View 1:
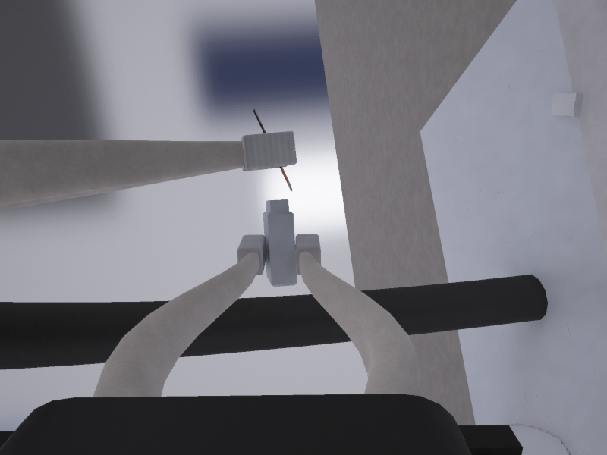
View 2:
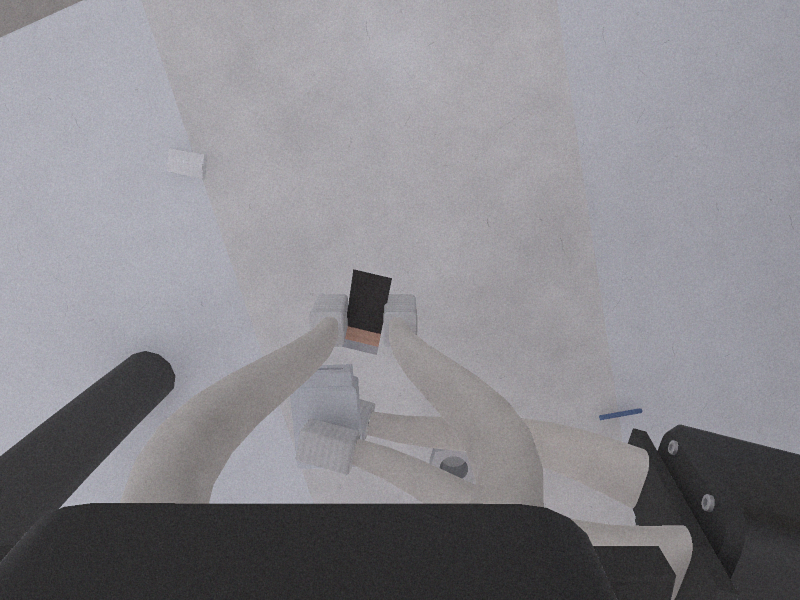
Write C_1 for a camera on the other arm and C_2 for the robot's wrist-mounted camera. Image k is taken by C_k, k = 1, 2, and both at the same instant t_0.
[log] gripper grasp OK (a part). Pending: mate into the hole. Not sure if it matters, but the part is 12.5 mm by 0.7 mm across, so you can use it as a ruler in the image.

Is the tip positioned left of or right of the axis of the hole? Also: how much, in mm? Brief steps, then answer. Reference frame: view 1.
Tip at (290, 187), hole at (276, 199)
Gap along the axis ≈ 4.6 mm
Pushed straight in, it lands at (291, 199)
Its miss has a component of 14.9 px right
Scale that way ≈ 2.37 px/mm
Offset = 14.9 / 2.37 = 6.3 mm
Answer: 6.3 mm right
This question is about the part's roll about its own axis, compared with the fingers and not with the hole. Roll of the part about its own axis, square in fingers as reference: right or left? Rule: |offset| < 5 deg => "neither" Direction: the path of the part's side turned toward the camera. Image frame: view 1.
Left
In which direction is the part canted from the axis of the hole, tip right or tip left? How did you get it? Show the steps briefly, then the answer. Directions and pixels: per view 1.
Tip at (290, 187)
30 mm back along its center line: (258, 119)
If it were straight, that would be at (286, 113)
The difference has a component of 28.5 px left
At about 2.54 px/mm, that's 28.5 / 2.54 = 11.2 mm
Its back end leans asin(11.2 / 30) = 22° that way, so its tip points right
Answer: Right
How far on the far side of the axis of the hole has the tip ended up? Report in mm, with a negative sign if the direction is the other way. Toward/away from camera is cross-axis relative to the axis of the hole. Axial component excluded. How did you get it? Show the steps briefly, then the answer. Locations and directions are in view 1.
View 1: tip at (290, 187), hole at (276, 199)
View 2: tip at (359, 350), hole at (323, 368)
Let g be the gap along the axis, d the offset away from view 1's camera, and s the offset to the right in view 1
s ≈ 6.3 mm
In view 1 it looks 4.6 mm out along the axis: 1.0 g = 4.6
In view 2 it looks 13.1 mm across the axis (right is positive): -0.96 d + 0.28 s = 13.1
Solving: g = 4.6 mm, d = -11.8 mm
Answer: -11.8
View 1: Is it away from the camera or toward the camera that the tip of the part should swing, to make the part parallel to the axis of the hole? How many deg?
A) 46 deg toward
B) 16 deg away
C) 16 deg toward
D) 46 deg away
C
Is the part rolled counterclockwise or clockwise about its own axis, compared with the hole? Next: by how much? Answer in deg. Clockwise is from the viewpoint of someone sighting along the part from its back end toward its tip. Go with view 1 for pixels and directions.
8 deg clockwise
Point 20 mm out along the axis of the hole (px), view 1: (273, 153)
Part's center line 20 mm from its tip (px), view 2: (367, 307)
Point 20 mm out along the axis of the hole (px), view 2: (318, 313)
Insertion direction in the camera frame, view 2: [0.04, 0.96, 0.26]
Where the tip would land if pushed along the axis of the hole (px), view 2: (360, 362)
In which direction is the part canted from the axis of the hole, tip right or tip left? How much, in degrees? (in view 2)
9 deg left
